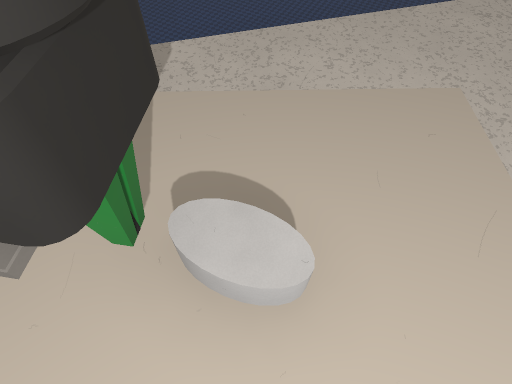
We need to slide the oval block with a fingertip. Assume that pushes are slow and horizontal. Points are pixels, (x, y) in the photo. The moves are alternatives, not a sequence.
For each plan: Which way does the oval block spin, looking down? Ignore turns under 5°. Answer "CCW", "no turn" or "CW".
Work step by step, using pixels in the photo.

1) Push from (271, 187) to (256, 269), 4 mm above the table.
Center of mass: (239, 251)
Looking along the push, its line passes 9 mm left of the center of mass.
Pushing on the left turns it clockwise.
Answer: CW

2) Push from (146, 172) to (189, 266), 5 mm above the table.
Center of mass: (239, 251)
Looking along the push, its line passes 25 mm right of the center of mass.
Pushing on the right turns it counterclockwise.
Answer: CCW

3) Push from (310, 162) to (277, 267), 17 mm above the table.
Center of mass: (239, 251)
Looking along the push, its line passes 20 mm left of the center of mass.
Pushing on the left turns it clockwise.
Answer: CW

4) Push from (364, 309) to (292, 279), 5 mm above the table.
Center of mass: (239, 251)
The line of the push goes through the center of mass.
That leaves almost no lever to turn it.
Answer: no turn

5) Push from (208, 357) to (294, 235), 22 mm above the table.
Center of mass: (239, 251)
Looking along the push, its line passes 19 mm right of the center of mass.
Pushing on the right turns it counterclockwise.
Answer: CCW

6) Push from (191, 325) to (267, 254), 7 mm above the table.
Center of mass: (239, 251)
Looking along the push, its line passes 9 mm right of the center of mass.
Pushing on the right turns it counterclockwise.
Answer: CCW

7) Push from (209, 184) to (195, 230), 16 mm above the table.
Center of mass: (239, 251)
Looking along the push, its line passes 24 mm right of the center of mass.
Pushing on the right turns it counterclockwise.
Answer: CCW

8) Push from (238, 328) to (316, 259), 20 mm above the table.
Center of mass: (239, 251)
Looking along the push, its line passes 28 mm right of the center of mass.
Pushing on the right turns it counterclockwise.
Answer: CCW
